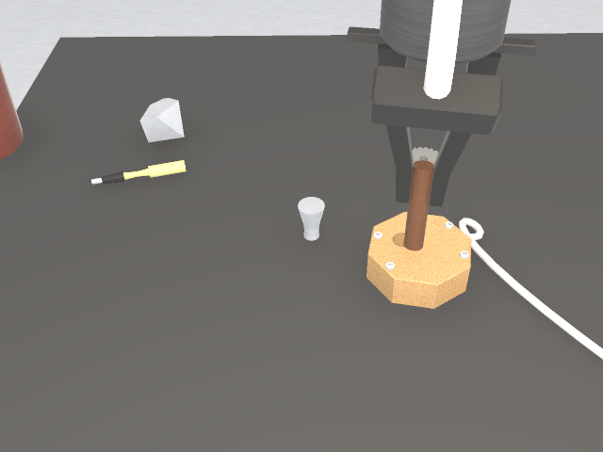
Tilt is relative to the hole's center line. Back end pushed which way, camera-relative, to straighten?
Toward the camera.
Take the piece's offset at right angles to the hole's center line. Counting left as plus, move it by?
8 mm
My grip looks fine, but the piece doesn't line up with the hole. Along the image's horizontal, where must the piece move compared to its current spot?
To the left of it.
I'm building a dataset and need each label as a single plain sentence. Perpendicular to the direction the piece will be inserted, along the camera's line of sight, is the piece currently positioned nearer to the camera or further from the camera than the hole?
It is positioned nearer to the camera.
